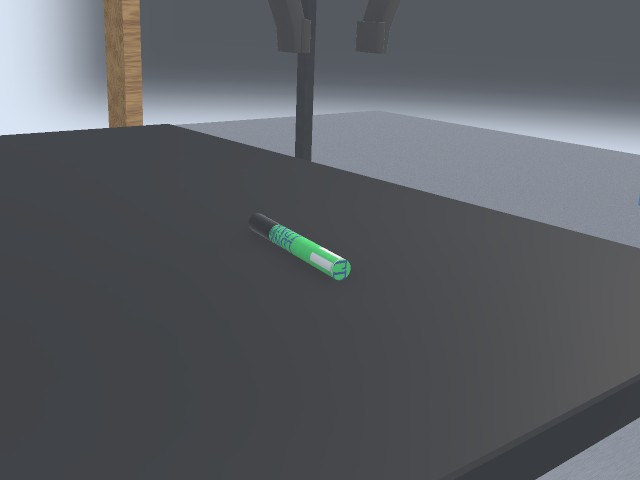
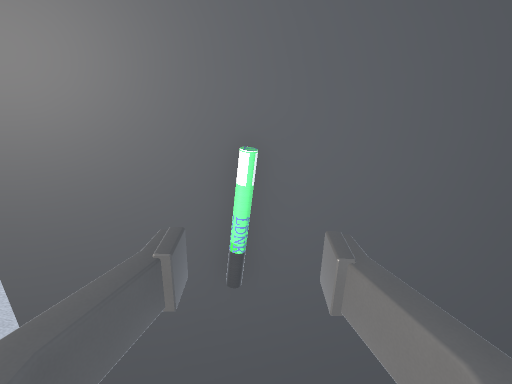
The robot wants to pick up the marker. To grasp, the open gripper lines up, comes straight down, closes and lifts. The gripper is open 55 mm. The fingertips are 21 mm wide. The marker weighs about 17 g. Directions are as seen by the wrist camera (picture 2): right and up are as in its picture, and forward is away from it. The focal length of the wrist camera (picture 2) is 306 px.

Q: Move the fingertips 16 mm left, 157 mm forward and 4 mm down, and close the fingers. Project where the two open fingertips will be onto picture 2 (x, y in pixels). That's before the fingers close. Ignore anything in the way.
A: (207, 223) and (267, 225)

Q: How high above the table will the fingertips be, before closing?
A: 15 mm

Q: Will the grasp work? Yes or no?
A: No

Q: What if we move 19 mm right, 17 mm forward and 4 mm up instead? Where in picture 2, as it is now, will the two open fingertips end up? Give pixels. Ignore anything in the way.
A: (237, 237) and (356, 240)
